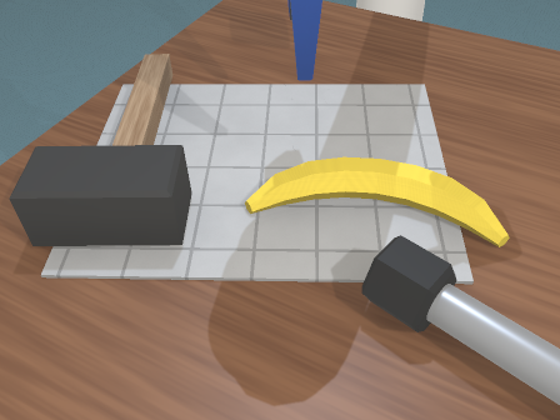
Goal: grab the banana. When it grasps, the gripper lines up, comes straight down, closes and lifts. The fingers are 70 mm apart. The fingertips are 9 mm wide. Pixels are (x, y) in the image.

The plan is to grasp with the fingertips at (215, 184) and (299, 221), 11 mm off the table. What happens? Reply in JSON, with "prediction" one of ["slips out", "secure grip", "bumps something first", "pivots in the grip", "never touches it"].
{"prediction": "slips out"}
